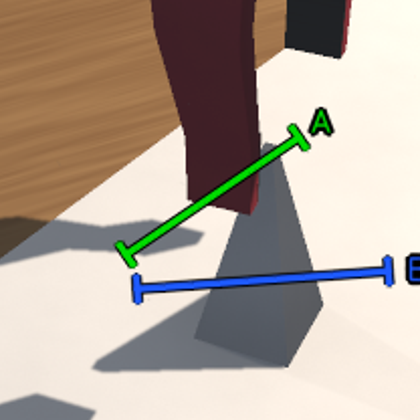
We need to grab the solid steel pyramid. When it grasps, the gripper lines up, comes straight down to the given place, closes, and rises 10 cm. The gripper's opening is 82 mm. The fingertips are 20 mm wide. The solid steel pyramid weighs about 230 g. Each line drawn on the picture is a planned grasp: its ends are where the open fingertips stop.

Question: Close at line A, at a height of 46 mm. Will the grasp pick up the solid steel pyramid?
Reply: No.
